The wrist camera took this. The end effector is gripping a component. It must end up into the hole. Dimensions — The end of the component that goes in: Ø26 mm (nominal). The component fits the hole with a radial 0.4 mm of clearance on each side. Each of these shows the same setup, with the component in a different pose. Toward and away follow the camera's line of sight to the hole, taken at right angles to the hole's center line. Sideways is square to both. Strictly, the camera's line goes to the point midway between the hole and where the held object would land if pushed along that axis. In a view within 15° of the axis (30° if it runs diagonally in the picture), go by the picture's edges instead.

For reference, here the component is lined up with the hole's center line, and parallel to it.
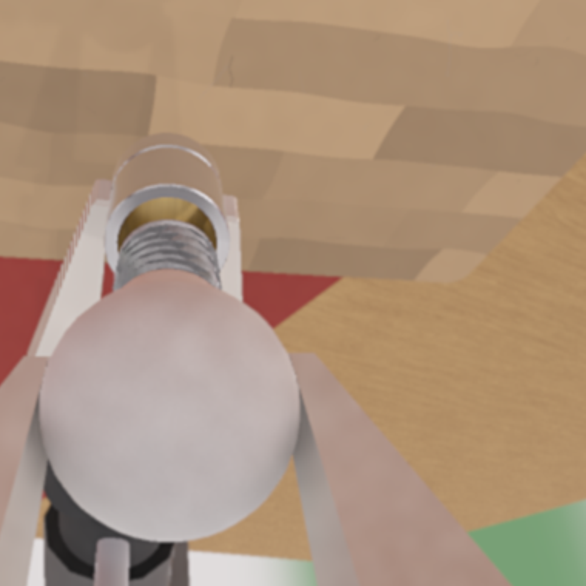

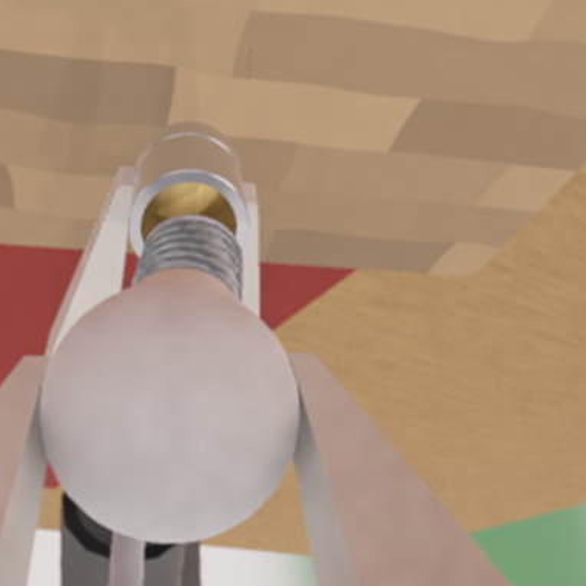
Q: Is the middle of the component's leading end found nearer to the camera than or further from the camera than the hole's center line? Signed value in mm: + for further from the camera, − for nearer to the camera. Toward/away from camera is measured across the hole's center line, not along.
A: -1.8

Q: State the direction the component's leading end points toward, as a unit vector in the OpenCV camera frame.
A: [0.12, -0.62, 0.77]

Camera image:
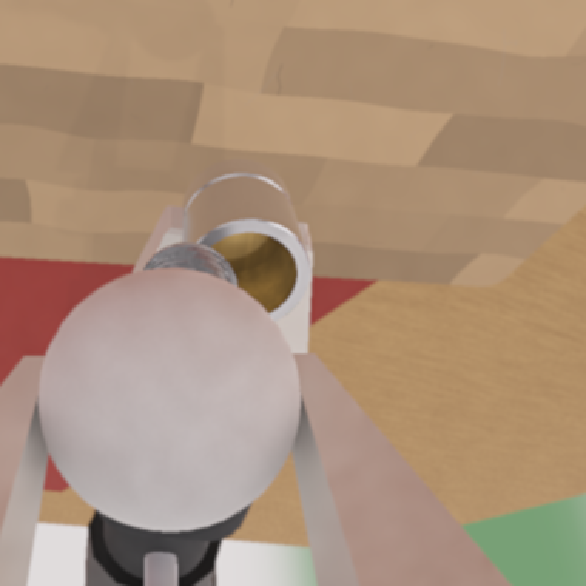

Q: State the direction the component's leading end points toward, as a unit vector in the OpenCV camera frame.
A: [0.10, -0.45, 0.88]

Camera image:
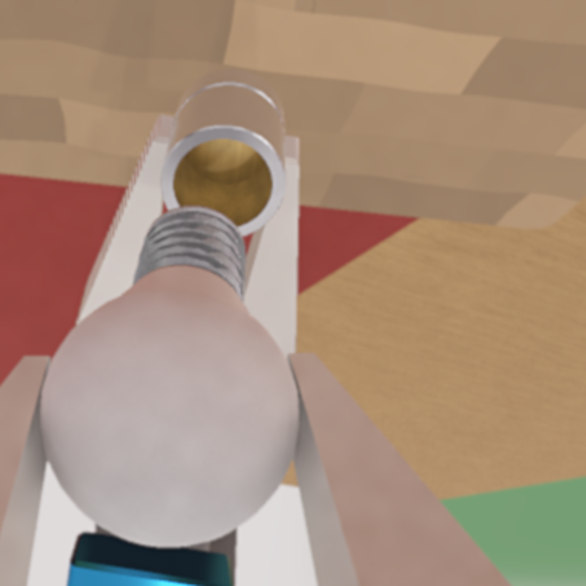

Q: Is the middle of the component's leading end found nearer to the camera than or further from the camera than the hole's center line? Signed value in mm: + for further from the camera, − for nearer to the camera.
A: 5.0

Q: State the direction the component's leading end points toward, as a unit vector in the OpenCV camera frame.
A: [0.12, -0.67, 0.73]

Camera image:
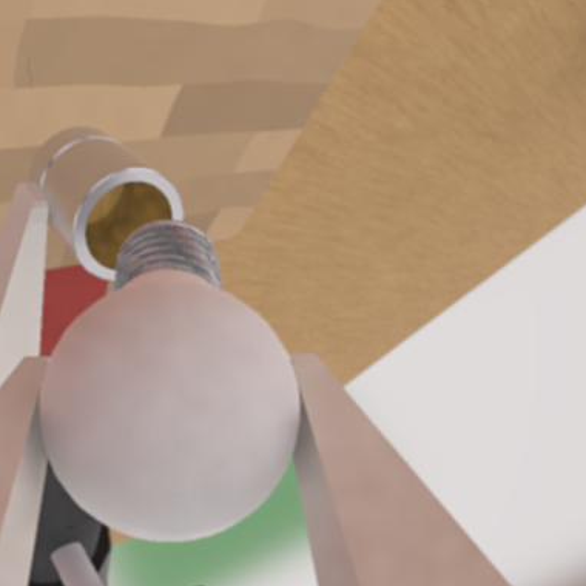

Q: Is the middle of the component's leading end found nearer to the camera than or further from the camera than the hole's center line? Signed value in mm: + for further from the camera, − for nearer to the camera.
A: 0.0

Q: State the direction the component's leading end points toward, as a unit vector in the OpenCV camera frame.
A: [0.00, -0.59, 0.81]

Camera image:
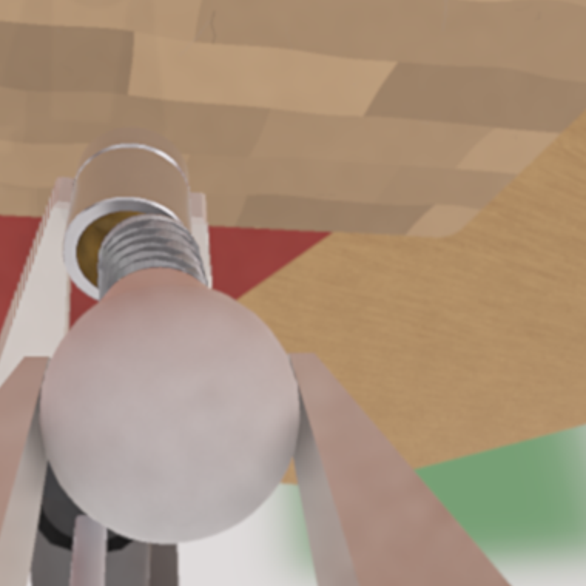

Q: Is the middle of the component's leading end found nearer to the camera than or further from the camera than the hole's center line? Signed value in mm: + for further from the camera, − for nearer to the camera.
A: -1.8

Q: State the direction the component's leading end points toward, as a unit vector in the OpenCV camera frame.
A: [-0.08, -0.63, 0.78]

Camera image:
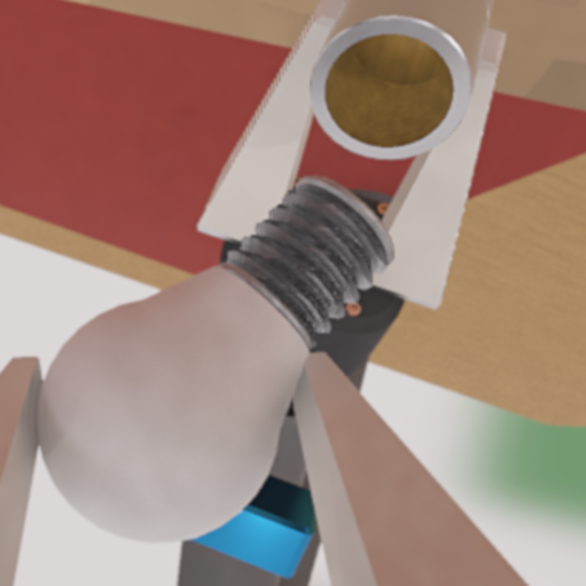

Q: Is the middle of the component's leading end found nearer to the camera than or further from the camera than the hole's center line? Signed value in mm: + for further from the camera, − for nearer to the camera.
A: 9.6

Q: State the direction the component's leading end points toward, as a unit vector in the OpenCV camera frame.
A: [0.69, -0.72, 0.04]

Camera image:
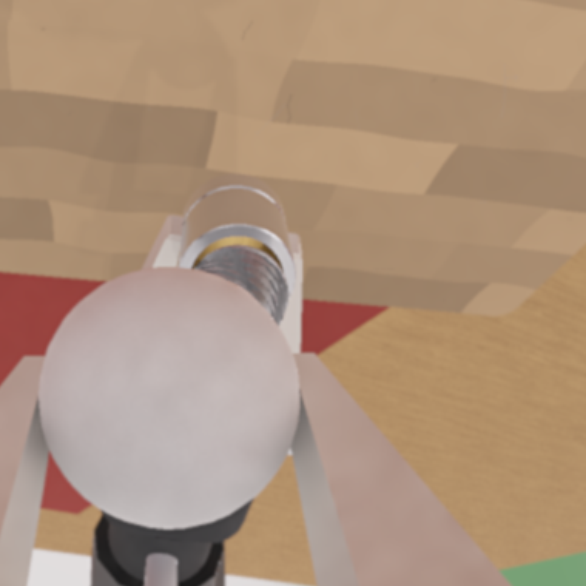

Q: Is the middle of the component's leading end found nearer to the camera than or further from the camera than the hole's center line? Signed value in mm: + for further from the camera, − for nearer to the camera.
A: -7.0

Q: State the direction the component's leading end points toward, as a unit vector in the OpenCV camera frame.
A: [0.34, -0.43, 0.84]
